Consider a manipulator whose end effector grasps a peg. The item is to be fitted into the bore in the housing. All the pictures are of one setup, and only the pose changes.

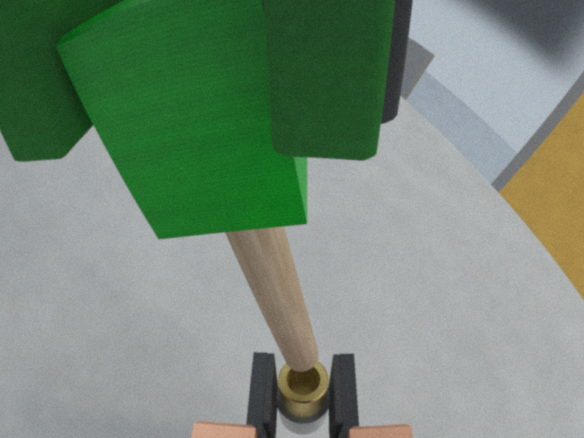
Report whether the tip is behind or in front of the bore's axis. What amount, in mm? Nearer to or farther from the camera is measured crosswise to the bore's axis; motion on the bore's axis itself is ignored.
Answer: Behind, 1.5 mm
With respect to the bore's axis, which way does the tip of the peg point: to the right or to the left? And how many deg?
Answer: Right, 9 deg
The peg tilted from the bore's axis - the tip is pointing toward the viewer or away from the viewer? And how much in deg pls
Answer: 0 deg
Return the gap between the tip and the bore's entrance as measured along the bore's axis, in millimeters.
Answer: 10.8 mm

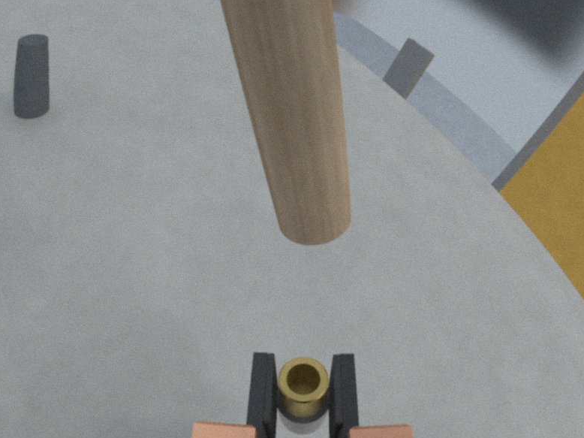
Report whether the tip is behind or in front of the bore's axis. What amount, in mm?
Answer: In front, 3.7 mm
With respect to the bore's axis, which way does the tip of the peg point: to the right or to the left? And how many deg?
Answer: Right, 8 deg
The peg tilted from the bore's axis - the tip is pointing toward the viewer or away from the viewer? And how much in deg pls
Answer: 0 deg
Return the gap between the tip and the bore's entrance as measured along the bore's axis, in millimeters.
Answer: 57.3 mm

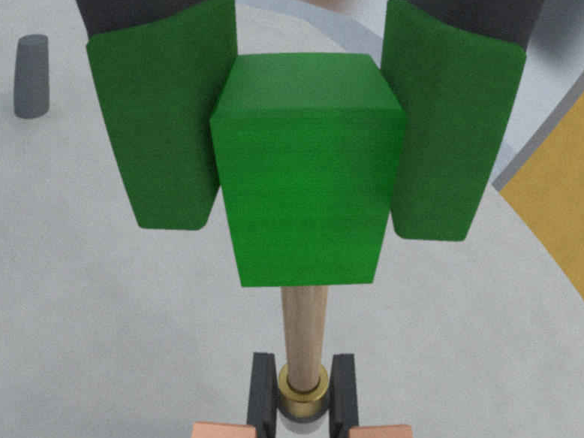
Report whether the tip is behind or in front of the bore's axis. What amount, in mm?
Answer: Behind, 0.4 mm
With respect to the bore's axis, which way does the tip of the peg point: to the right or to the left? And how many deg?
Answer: 0 deg
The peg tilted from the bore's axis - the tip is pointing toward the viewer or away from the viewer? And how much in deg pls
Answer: Toward, 2 deg
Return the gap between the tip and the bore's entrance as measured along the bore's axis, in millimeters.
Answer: 0.6 mm

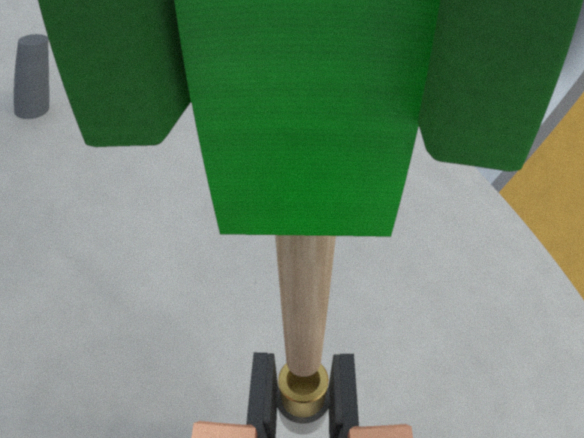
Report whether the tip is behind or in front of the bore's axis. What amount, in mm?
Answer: 0.0 mm
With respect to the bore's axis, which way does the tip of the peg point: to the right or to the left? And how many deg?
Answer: 0 deg
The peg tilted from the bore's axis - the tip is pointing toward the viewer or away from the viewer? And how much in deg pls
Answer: 0 deg
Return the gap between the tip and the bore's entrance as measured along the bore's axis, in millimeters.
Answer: 11.9 mm

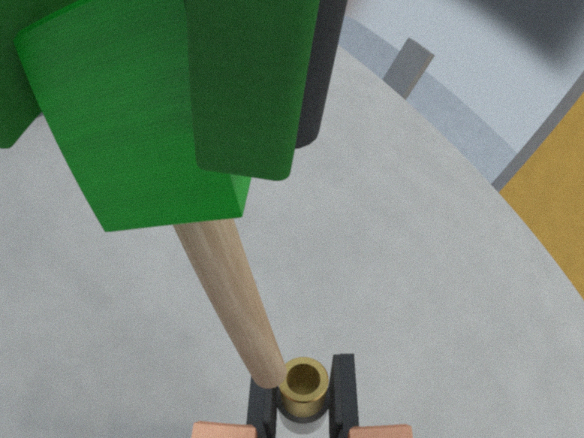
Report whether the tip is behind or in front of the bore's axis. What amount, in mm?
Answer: In front, 1.9 mm
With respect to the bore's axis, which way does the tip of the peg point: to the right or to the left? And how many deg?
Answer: Right, 7 deg
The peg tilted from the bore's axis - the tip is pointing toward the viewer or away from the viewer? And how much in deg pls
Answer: Toward, 6 deg
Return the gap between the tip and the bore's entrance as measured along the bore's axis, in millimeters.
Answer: 11.5 mm
